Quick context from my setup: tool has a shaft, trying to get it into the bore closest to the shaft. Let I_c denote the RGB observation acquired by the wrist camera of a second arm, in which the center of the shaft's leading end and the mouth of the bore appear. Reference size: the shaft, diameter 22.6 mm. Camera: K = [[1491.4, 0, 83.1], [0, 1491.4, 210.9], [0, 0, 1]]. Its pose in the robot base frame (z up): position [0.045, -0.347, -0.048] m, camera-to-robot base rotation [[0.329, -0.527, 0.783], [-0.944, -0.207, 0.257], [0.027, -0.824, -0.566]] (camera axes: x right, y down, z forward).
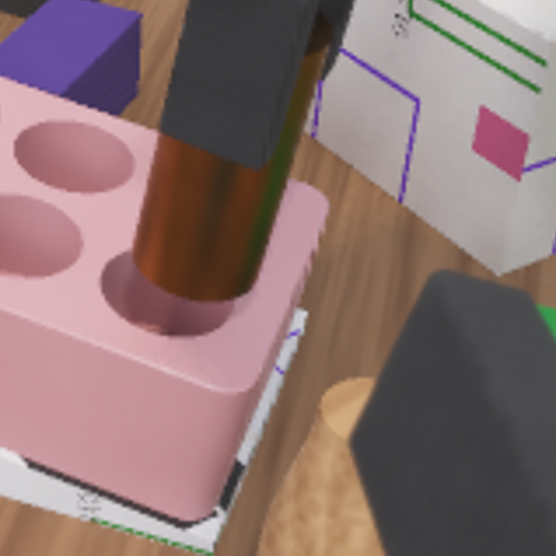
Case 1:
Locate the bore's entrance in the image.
(167, 290)
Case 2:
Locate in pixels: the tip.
(195, 259)
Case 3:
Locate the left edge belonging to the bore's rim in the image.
(101, 272)
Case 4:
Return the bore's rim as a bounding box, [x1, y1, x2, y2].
[99, 247, 233, 337]
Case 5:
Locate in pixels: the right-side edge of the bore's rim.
(233, 308)
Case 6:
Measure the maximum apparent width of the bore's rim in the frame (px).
137
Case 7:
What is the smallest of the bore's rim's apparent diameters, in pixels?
86
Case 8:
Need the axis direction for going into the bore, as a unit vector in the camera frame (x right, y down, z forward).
[-0.16, 0.78, 0.60]
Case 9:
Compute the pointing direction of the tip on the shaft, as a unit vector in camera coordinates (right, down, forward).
[-0.16, 0.78, 0.60]
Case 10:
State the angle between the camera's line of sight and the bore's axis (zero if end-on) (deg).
51
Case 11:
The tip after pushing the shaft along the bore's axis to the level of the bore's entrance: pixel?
(184, 301)
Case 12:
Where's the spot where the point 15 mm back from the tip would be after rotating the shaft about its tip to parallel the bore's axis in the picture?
(214, 190)
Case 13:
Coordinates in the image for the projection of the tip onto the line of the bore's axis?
(178, 248)
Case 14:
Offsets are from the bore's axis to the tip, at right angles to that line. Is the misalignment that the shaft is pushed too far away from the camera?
No
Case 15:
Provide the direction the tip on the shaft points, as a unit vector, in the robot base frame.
[0.00, 0.15, -0.99]
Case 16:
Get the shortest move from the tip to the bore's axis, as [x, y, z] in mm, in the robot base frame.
[1.2, 3.6, 0.5]
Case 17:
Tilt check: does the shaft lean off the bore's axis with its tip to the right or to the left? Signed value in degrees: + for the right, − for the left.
0
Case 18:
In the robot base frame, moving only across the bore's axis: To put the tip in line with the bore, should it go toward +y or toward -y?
+y
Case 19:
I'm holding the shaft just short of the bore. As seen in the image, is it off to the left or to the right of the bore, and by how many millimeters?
To the right, 3.4 mm
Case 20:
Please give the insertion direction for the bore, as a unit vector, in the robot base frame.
[0.00, 0.15, -0.99]
